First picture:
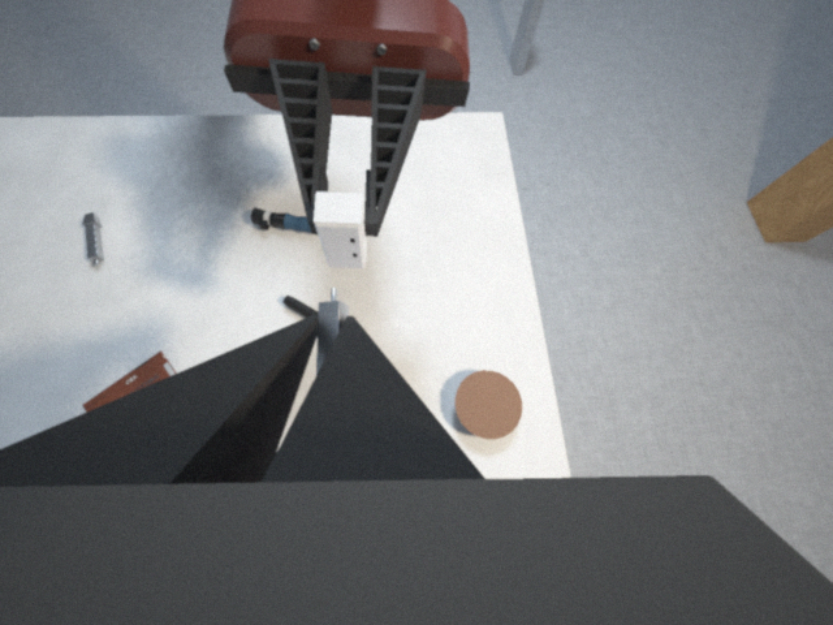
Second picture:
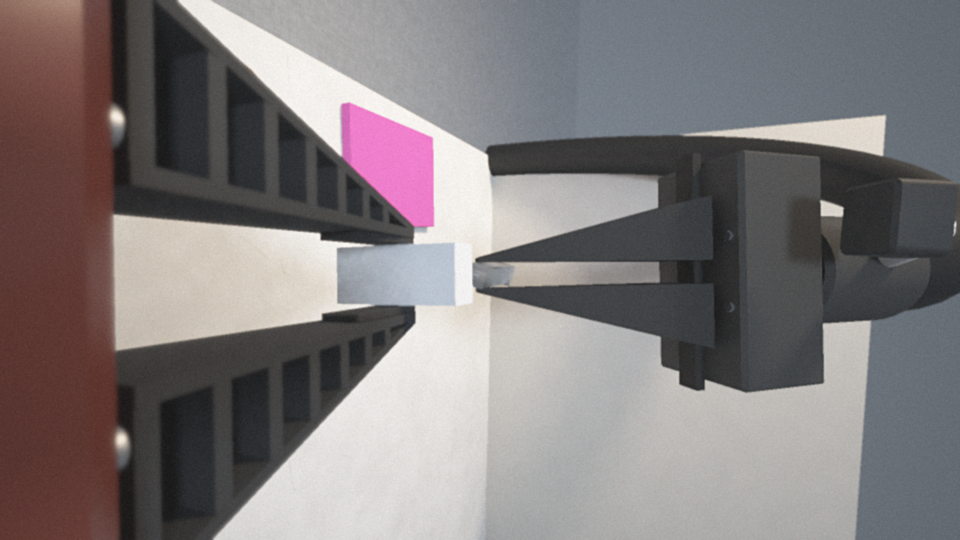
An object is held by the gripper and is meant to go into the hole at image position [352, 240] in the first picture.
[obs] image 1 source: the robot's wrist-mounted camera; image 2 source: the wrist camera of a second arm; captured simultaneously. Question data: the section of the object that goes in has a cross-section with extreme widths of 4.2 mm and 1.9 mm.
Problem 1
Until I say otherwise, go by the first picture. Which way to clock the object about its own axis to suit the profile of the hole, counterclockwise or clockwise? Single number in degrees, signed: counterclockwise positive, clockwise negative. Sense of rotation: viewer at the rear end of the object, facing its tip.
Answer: -18

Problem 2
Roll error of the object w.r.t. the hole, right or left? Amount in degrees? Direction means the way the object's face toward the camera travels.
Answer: 18 degrees left

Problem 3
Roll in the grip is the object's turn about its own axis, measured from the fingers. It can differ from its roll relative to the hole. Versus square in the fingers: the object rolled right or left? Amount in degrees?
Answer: 18 degrees left

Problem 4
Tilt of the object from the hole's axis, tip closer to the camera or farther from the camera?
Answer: closer

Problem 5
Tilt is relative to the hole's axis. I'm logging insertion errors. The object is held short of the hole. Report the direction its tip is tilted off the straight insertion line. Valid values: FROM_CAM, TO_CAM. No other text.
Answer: TO_CAM

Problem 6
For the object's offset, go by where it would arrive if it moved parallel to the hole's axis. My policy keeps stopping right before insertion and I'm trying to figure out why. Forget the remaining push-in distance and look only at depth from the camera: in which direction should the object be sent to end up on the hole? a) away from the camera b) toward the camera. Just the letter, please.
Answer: a
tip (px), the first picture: [334, 289]
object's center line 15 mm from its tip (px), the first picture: [333, 323]
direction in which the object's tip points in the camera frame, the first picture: [-0.02, -0.97, 0.26]
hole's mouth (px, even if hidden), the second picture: [439, 259]
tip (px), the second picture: [469, 276]
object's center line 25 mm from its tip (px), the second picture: [486, 274]
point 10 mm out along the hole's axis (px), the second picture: [450, 259]
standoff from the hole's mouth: 24.7 mm
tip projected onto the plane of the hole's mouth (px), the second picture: [444, 277]
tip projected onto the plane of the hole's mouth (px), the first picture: [337, 238]
